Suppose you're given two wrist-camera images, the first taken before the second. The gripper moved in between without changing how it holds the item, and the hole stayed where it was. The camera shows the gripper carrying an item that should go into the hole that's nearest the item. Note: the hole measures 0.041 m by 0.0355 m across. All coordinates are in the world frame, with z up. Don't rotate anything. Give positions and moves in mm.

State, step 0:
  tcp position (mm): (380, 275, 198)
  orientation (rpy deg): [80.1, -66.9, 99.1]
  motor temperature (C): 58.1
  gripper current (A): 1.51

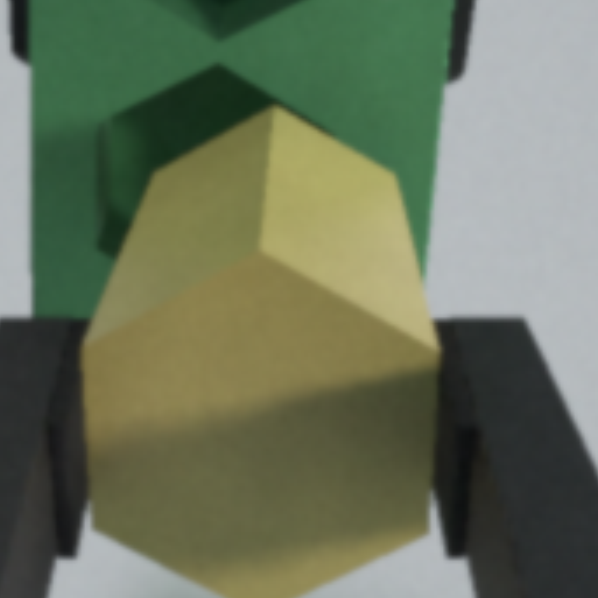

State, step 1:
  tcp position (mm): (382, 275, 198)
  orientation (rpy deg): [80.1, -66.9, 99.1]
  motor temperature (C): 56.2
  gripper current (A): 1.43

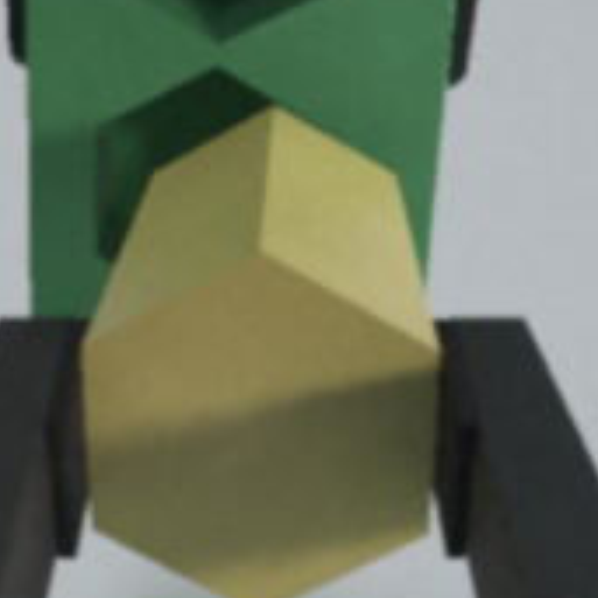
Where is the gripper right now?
(382, 275, 198)
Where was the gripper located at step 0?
(380, 275, 198)
